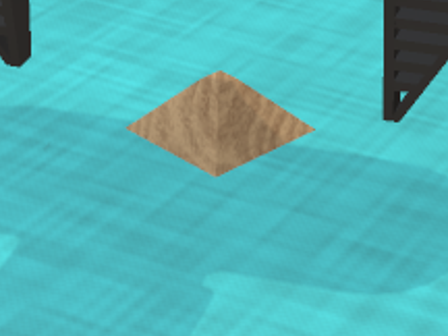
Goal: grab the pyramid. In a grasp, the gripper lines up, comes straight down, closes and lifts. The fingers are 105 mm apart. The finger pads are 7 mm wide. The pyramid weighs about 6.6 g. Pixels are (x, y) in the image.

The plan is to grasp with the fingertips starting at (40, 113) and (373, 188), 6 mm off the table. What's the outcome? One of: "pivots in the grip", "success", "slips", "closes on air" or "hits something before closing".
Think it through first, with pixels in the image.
Way in: clear.
Between the pads: nothing. They close 2 mm short of it.
Answer: closes on air
